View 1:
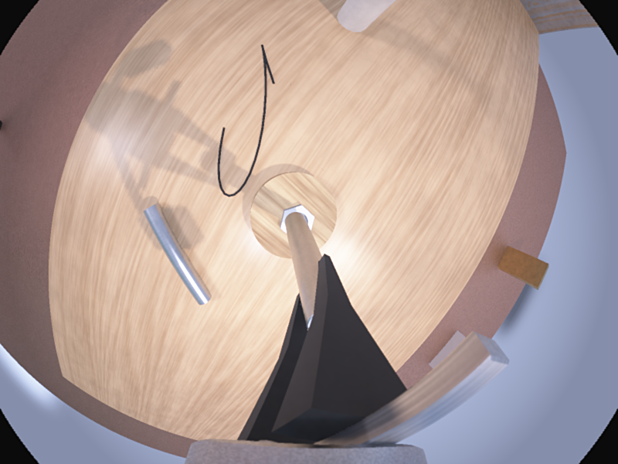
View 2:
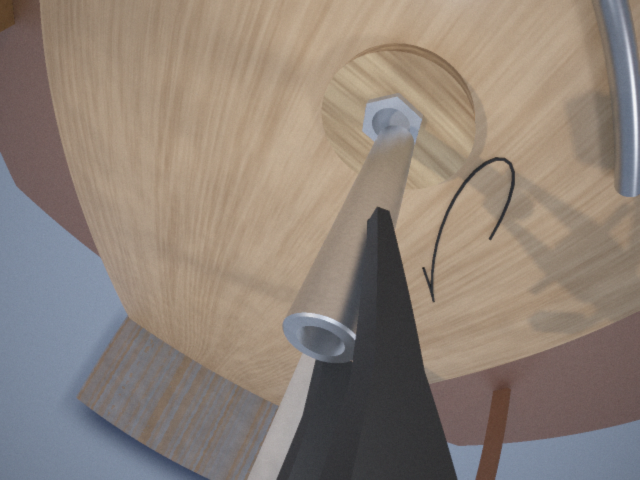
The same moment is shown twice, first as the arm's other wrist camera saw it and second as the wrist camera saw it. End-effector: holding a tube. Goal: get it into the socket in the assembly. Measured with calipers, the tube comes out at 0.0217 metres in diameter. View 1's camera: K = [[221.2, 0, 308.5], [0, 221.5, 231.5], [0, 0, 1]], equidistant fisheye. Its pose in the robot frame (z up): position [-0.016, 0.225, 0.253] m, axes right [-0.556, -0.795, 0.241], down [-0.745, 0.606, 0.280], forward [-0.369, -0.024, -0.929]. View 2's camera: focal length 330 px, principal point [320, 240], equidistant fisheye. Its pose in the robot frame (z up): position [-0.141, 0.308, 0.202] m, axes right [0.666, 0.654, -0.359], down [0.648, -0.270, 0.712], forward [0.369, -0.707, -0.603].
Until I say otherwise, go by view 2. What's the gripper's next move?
Tilt the tube's back end 9 degrees away from the camera, pivoting on its tip. Shift the tube 6 mm left and 2 mm towards the camera. Then guide it straight in.
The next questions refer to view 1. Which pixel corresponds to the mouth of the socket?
[297, 222]
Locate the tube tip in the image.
[295, 222]
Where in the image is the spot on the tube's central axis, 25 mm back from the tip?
[298, 232]
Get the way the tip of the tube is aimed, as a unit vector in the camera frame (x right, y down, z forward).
[-0.18, -0.42, 0.89]
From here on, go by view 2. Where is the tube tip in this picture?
[395, 143]
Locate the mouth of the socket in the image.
[390, 125]
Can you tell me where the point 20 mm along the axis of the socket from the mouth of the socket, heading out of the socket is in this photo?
[383, 141]
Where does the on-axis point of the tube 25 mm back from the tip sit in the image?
[389, 161]
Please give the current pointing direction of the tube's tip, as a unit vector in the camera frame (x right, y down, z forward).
[0.32, -0.61, 0.72]
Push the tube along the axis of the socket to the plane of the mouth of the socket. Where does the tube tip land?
[399, 132]
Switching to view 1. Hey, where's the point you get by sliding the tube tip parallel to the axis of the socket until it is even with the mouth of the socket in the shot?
[293, 219]
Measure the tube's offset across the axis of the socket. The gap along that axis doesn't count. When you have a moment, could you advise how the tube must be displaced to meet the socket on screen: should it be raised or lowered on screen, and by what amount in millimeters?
Lowered, 4 mm
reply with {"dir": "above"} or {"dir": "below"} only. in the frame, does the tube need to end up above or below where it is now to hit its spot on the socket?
{"dir": "below"}
